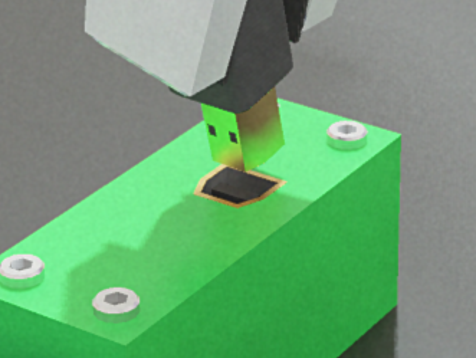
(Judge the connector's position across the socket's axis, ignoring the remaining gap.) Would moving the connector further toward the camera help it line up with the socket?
Yes

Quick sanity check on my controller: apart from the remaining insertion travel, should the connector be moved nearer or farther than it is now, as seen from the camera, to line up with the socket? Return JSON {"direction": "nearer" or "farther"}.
{"direction": "nearer"}

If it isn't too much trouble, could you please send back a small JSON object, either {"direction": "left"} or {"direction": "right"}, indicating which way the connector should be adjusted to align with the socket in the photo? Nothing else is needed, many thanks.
{"direction": "left"}

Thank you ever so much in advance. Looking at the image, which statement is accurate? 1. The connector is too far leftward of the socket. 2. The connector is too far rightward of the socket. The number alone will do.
2

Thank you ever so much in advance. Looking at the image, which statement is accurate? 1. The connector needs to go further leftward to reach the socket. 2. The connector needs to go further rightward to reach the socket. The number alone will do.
1

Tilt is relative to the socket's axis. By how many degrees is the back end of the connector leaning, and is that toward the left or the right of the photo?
7.8°, toward the left.

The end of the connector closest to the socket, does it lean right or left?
It leans right.

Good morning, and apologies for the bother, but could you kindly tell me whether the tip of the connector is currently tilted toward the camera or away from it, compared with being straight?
Away

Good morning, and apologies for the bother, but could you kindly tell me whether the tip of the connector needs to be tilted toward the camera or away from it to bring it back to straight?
Toward
